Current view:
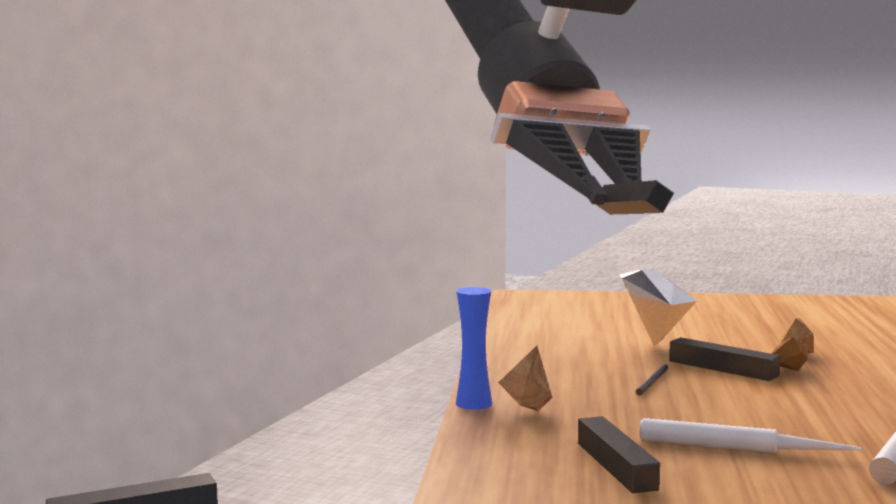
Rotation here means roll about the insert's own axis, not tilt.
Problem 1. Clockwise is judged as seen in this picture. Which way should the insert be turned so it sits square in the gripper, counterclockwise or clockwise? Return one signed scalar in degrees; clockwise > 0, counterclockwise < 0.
-30

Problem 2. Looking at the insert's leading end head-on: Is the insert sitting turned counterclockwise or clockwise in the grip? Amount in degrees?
clockwise, 30°

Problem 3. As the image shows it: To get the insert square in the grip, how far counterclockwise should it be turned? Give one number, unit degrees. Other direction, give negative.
30

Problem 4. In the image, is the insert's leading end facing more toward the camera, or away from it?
toward
